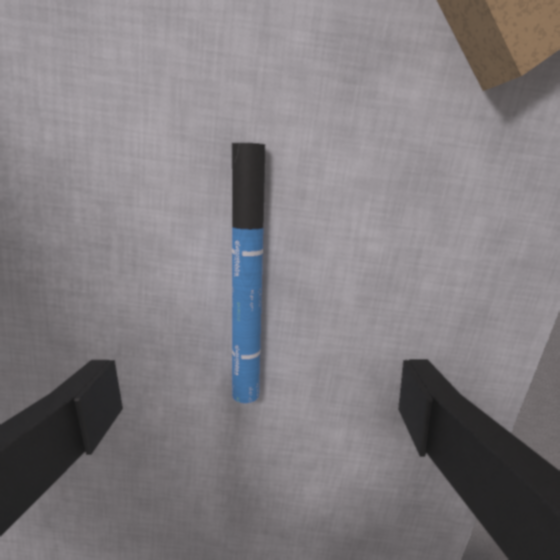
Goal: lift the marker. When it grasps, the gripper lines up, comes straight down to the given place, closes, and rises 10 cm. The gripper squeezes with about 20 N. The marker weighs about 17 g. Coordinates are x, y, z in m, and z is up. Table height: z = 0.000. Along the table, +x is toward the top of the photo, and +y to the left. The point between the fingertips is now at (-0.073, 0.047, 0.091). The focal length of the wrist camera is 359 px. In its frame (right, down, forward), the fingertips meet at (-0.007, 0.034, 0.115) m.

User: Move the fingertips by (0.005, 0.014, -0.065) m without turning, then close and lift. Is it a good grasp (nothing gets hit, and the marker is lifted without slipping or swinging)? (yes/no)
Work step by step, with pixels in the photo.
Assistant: Open fingertips: (148, 298) and (331, 297)
Their height above the table: 0.026 m
Way in: clear.
Between the pads: nothing. They close 0.010 m short of it.
Answer: no
